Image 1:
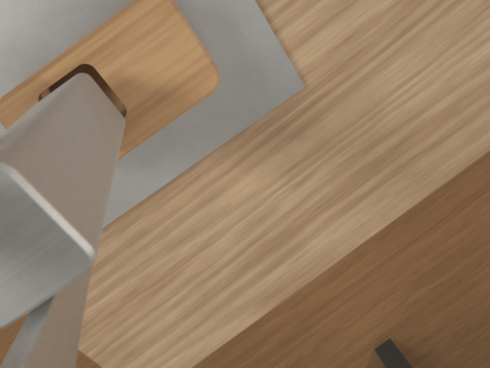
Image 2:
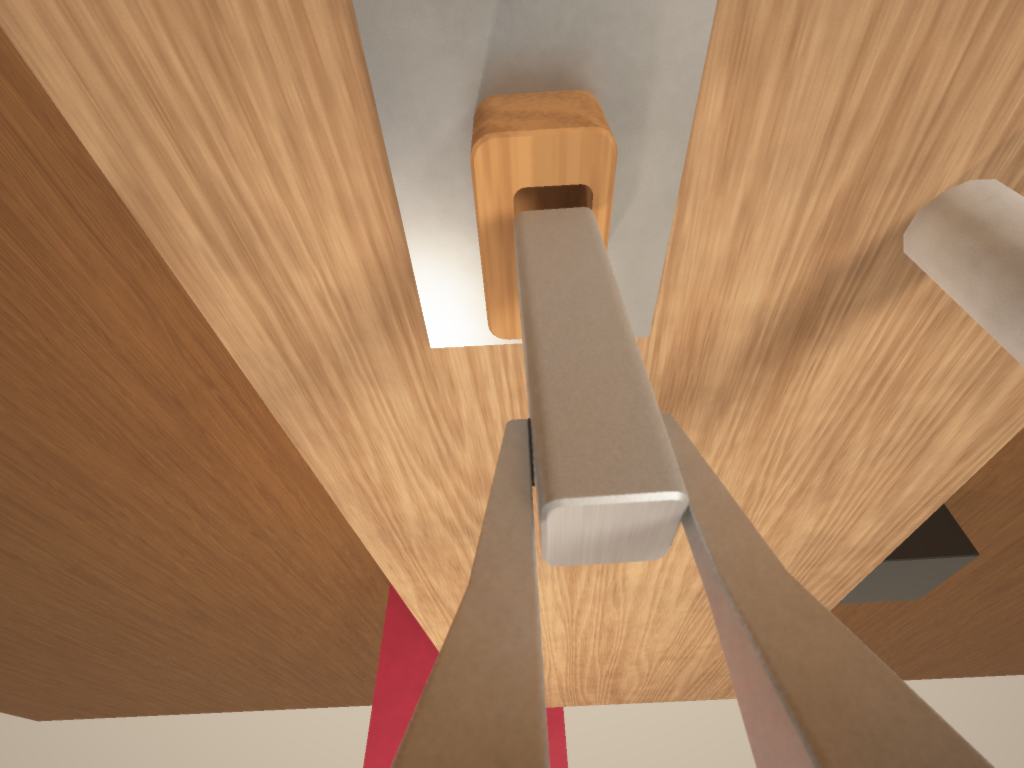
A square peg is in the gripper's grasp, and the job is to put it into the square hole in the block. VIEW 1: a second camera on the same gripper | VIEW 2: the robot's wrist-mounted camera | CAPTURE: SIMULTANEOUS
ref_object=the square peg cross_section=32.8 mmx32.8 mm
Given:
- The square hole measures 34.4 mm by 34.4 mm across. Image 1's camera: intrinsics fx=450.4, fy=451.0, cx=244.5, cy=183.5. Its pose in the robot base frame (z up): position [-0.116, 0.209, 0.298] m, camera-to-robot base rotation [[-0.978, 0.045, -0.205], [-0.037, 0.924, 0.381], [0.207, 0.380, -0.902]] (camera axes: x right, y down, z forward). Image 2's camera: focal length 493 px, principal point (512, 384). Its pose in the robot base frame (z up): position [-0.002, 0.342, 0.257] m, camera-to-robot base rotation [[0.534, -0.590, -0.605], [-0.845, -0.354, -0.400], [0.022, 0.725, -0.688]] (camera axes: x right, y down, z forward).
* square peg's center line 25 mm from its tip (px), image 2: (560, 278)
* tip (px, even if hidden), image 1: (80, 116)
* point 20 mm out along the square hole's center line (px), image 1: (78, 115)
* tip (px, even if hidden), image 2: (553, 244)
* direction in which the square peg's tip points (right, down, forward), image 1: [-0.19, -0.37, 0.91]

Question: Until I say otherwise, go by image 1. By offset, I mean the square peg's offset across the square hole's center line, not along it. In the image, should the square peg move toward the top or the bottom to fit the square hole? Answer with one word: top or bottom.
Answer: top

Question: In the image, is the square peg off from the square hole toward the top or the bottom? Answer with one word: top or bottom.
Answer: bottom
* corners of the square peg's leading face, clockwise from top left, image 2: (516, 213), (591, 207), (587, 272), (518, 277)

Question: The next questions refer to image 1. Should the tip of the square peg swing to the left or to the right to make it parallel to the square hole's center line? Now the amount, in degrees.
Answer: 1.0° left

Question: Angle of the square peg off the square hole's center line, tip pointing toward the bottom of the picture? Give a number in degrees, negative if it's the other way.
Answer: +0.9

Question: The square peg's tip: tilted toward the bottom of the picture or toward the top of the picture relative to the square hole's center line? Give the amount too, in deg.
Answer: 0.9° down
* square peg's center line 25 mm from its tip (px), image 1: (72, 129)
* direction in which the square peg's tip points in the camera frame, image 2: [-0.04, -0.72, 0.69]
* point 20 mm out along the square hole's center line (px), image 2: (556, 247)
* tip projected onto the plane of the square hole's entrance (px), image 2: (550, 223)
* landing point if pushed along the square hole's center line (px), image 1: (84, 107)
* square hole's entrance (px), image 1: (83, 106)
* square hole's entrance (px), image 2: (552, 223)

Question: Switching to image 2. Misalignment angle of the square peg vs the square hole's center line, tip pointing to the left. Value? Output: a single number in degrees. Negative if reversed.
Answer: +1.4

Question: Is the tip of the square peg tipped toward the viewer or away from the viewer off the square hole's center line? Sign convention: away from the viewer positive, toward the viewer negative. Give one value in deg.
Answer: +0.2
